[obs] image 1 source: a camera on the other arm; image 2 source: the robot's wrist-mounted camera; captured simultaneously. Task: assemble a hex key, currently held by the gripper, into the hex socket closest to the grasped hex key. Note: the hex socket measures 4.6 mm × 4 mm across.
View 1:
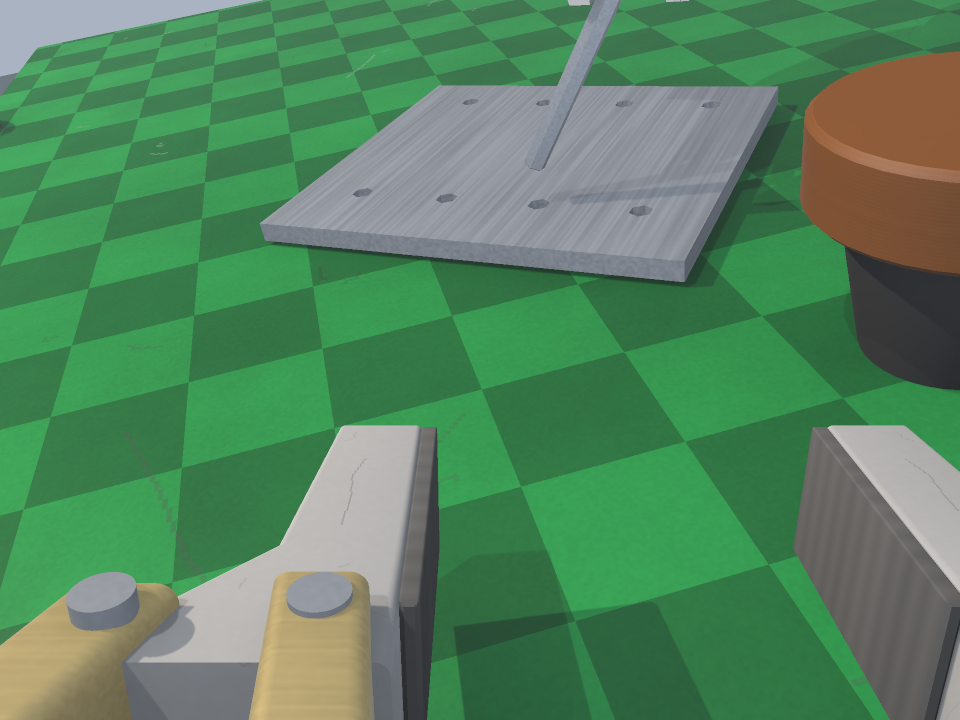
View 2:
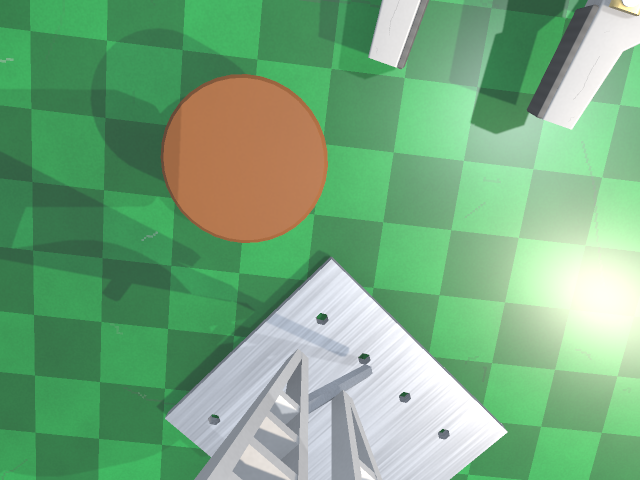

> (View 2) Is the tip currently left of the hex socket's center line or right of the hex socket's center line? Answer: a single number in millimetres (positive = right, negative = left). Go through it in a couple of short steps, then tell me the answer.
Tip at [366, 370], hex socket at [364, 359]
Gap along the axis ≈ 8.3 mm
Pushed straight in, it lands at [364, 359]
Its miss has a component of 0.1 px left
Scale that way ≈ 2.86 px/mm
Offset = 0.1 / 2.86 = 0.0 mm
Answer: 0.0
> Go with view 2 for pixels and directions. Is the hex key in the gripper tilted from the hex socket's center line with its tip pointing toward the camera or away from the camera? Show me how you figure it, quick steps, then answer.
Tip at [366, 370]
30 mm back along its center line: [333, 389]
If it were straight, that would be at [378, 424]
The difference has a component of 34.7 px toward the camera
At about 3.29 px/mm, that's 34.7 / 3.29 = 10.5 mm
Its back end leans asin(10.5 / 30) = 20° that way, so its tip points away from the camera
Answer: Away
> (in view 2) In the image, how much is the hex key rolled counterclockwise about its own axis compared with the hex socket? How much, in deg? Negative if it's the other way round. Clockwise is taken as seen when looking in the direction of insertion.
0
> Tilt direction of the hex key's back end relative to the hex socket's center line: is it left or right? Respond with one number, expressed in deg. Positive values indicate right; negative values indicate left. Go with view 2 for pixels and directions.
-20
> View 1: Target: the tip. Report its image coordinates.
[534, 165]
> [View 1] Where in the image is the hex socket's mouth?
[538, 204]
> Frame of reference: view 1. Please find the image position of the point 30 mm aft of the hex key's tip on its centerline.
[599, 20]
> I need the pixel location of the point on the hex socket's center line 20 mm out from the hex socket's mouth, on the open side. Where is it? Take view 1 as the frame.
[526, 106]
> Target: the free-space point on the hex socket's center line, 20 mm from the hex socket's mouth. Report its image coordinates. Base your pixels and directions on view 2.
[370, 388]
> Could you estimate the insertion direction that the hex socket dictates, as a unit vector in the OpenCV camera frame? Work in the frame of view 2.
[-0.01, -0.22, 0.98]
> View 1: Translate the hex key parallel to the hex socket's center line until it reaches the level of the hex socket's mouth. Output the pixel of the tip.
[538, 204]
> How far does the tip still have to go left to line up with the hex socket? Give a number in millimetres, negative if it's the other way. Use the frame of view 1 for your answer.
0.0
